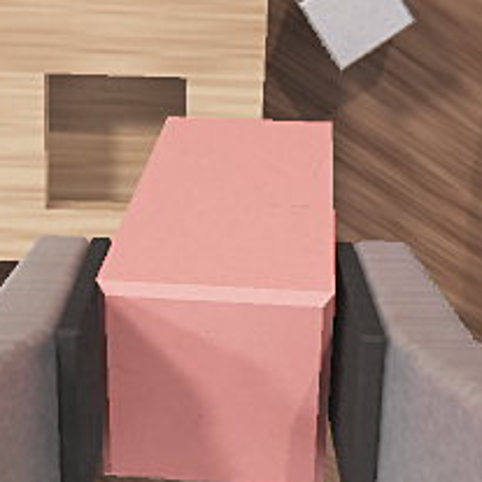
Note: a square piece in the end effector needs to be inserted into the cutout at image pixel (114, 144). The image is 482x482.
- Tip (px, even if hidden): (248, 192)
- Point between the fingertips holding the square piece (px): (220, 321)
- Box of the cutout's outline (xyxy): [43, 73, 186, 213]
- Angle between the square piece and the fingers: 7.7°
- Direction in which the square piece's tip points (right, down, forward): [0.11, -0.38, 0.92]
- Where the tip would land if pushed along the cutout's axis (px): (238, 136)
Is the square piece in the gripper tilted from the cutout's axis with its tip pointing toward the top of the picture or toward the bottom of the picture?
Up
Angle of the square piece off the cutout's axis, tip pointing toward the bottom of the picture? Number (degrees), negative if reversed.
-5.5
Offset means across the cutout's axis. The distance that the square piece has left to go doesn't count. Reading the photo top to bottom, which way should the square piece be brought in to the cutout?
Toward the bottom
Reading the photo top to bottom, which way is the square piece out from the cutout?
Toward the top
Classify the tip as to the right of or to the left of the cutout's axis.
Right
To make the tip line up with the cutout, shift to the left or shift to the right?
Left
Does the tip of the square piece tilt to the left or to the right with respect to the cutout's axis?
Right
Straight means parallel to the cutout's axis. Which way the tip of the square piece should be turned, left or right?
It should be turned to the left.
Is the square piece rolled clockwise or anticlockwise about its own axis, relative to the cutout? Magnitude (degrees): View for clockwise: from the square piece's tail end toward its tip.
1.5° anticlockwise
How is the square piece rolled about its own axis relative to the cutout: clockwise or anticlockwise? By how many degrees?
1.5° anticlockwise
